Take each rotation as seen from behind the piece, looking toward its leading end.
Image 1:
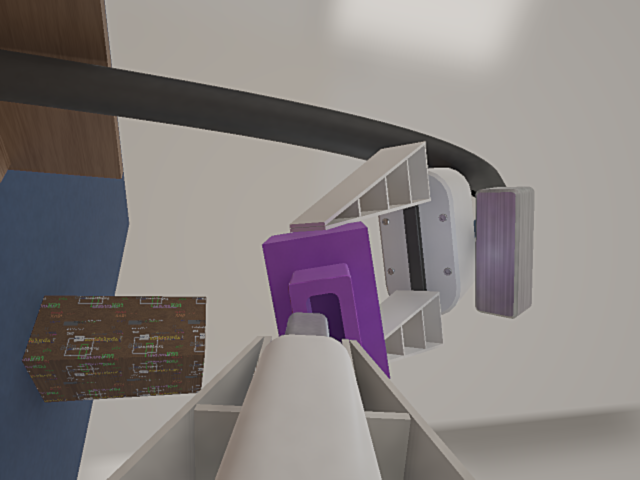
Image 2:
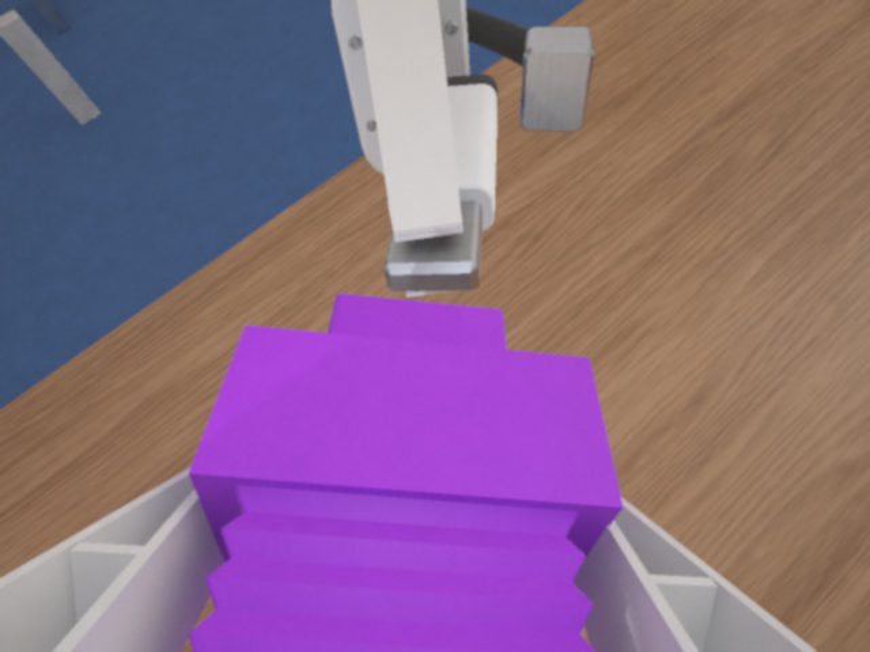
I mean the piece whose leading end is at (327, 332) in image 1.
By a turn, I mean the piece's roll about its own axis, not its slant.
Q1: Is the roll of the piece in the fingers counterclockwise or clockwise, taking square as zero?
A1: clockwise
